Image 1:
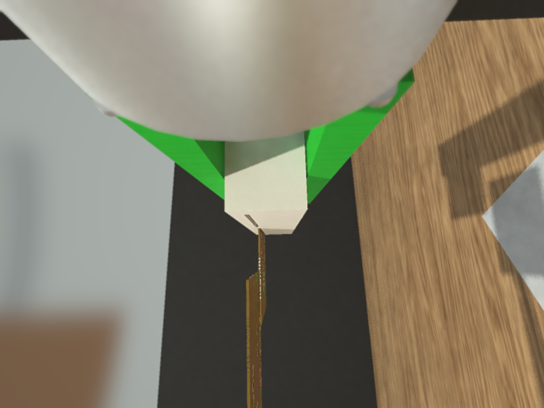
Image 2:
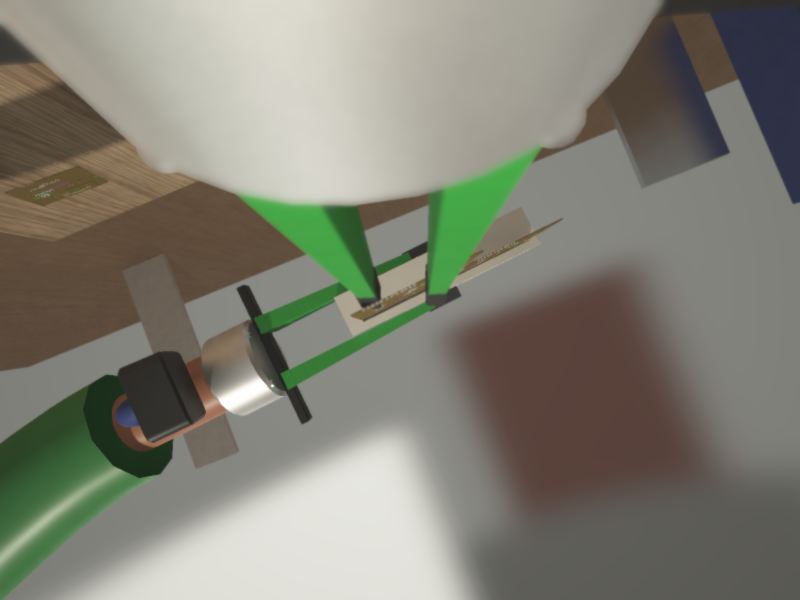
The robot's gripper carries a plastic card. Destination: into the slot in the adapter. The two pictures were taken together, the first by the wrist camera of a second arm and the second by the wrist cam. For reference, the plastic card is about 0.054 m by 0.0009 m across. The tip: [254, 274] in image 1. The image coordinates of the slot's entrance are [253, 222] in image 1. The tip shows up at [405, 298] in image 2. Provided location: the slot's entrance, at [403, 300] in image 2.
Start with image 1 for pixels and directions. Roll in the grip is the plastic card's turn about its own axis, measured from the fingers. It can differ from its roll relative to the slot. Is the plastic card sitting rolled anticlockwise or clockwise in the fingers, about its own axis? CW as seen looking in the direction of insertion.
anticlockwise
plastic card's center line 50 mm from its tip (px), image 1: [256, 401]
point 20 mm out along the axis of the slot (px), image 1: [254, 268]
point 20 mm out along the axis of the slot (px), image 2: [405, 298]
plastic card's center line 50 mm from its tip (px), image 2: [411, 291]
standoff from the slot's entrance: 22.4 mm
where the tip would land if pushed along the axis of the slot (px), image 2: [403, 300]
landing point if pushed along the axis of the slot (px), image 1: [253, 222]
